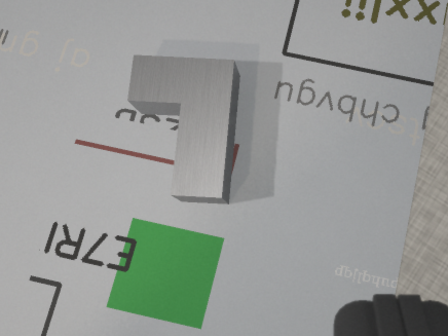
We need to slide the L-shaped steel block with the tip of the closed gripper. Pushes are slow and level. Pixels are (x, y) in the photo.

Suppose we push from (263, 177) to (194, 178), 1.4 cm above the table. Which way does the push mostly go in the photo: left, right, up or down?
left

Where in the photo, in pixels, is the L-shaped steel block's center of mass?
(195, 119)

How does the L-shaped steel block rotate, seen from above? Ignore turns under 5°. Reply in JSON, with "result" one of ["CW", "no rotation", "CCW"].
{"result": "CW"}
